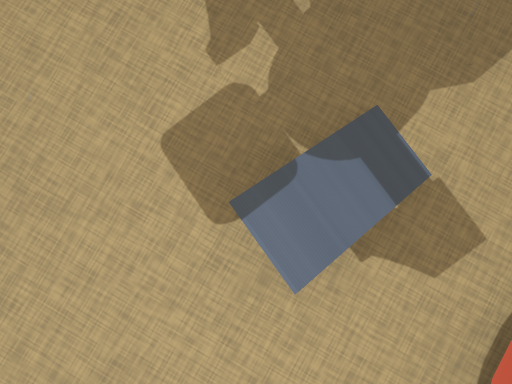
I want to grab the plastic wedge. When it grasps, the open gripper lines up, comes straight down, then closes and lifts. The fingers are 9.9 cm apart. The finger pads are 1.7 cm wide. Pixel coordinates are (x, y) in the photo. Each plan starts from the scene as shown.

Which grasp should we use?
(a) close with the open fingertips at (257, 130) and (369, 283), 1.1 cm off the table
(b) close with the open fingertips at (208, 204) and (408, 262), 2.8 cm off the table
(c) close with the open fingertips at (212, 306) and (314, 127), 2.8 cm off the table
(a)
